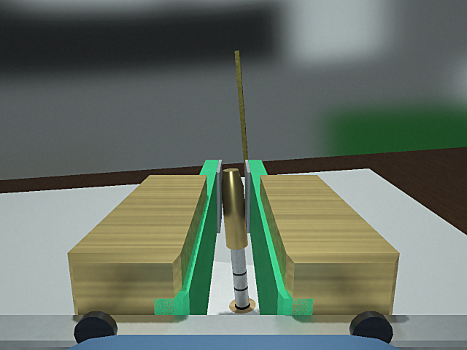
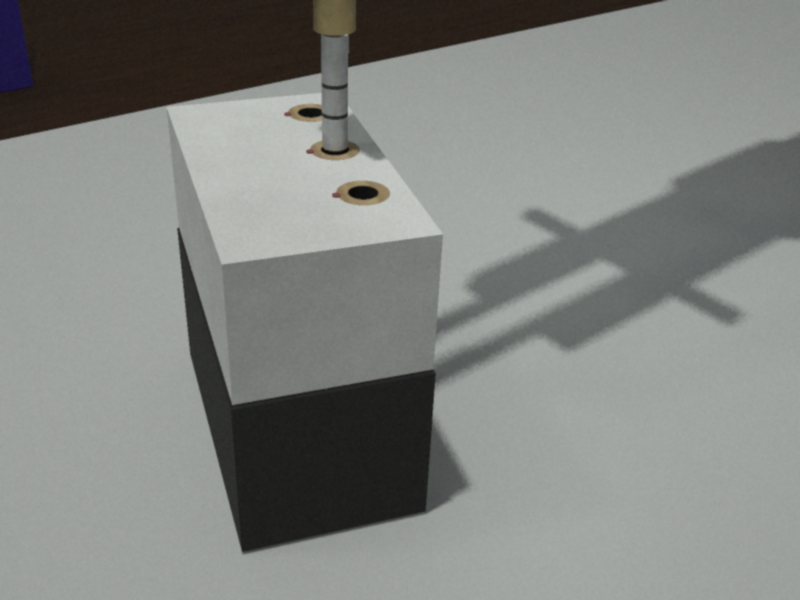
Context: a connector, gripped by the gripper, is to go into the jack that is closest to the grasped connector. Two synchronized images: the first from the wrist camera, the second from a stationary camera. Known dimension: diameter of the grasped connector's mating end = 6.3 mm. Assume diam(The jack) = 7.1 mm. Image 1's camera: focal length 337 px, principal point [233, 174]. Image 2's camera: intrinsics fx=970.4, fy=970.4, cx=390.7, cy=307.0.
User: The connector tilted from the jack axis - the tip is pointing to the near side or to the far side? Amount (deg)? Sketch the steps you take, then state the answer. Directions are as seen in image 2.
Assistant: If it were straight, the connector would be seen about 65° from end-on
It's seen about 66° from end-on
Its back end leans 66 - 65 = 1° to the far side, so its tip points to the near side
So: 1° to the near side
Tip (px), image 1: [242, 304]
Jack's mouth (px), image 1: [242, 305]
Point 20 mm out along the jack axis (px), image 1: [238, 265]
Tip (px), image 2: [335, 149]
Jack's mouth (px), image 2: [334, 149]
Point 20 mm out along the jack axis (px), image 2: [335, 71]
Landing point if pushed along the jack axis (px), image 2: [335, 149]
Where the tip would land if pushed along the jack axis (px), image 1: [242, 305]
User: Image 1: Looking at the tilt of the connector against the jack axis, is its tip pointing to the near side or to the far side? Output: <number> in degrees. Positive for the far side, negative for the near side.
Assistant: 0
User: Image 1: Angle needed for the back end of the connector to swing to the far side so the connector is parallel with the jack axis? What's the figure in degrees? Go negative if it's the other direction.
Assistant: 0
